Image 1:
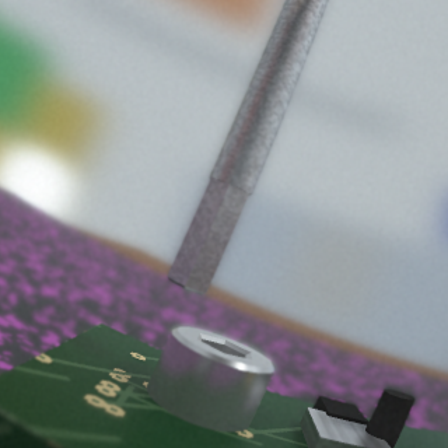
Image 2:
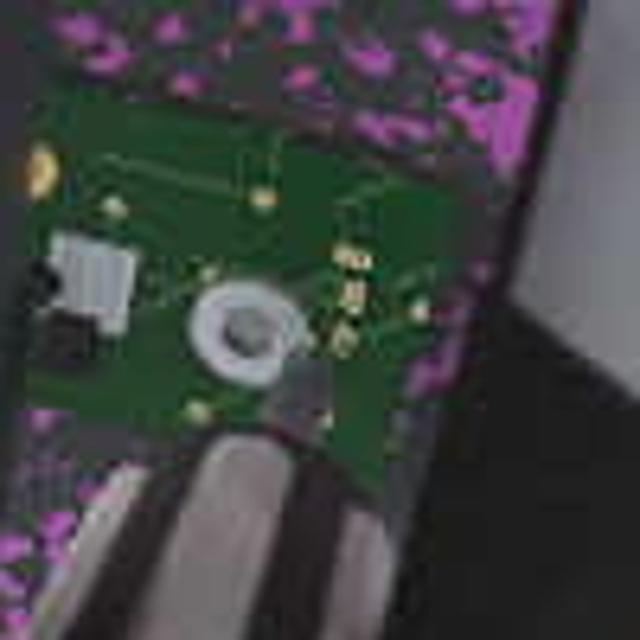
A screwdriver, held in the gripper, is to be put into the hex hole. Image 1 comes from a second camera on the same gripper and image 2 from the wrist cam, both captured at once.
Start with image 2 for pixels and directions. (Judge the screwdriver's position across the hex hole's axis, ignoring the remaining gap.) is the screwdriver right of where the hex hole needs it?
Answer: yes
